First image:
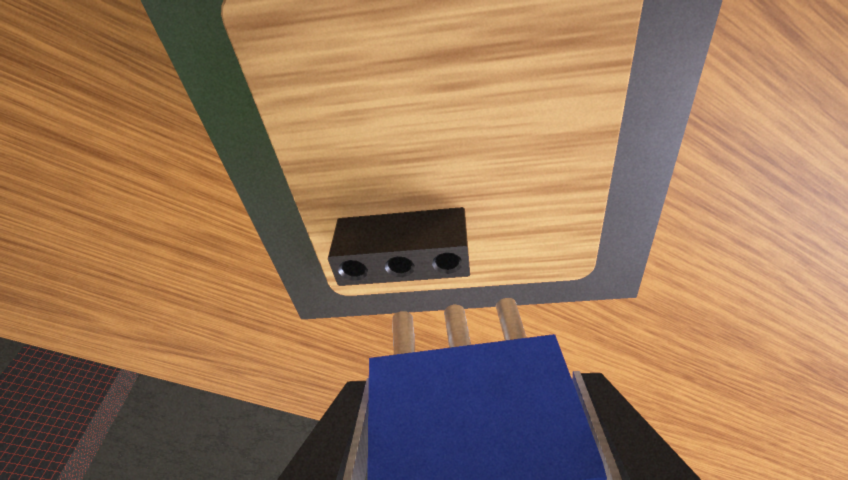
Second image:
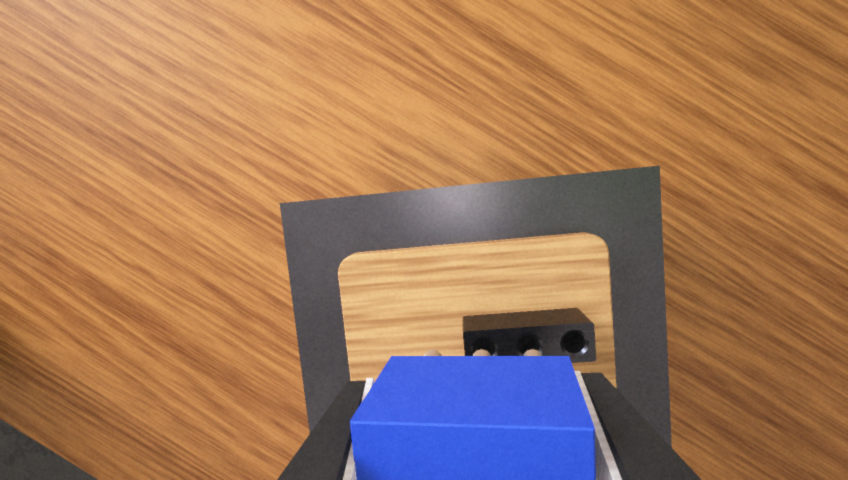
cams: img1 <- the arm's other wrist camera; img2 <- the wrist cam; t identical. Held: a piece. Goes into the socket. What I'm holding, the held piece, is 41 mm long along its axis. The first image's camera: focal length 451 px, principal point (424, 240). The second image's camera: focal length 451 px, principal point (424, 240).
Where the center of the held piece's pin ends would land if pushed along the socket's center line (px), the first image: (452, 270)
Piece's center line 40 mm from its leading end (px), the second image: (469, 459)
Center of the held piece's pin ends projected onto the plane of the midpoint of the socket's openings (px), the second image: (479, 340)
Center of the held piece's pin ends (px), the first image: (454, 311)
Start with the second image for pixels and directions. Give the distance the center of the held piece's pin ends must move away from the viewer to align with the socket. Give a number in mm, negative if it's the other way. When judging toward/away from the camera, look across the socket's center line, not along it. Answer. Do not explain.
+5.1
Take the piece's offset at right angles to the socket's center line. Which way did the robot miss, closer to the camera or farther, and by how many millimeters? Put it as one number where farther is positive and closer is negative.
-5.1 mm
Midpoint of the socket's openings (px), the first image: (399, 267)
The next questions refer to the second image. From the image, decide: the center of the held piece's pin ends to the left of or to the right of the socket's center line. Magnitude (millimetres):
Left, 12.3 mm
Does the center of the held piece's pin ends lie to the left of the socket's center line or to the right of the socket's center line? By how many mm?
Left, 12.3 mm
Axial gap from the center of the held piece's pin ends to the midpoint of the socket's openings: 13.2 mm
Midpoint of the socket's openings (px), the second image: (529, 346)
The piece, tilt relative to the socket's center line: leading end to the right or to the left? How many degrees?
Right, 6.1°
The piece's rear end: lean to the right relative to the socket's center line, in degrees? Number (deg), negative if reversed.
-6.1
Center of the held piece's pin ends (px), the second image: (482, 358)
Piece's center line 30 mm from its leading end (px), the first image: (476, 439)
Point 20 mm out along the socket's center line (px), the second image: (543, 377)
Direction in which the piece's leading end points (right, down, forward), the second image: [0.18, -0.14, 0.98]
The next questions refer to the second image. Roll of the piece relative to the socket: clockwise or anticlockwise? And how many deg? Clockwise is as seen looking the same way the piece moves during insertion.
Clockwise, 1.7°
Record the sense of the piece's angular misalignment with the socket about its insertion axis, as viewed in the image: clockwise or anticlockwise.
clockwise
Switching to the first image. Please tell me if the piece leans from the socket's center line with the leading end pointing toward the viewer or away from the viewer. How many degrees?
Away, 1.7°
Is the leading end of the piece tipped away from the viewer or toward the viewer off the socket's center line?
Away
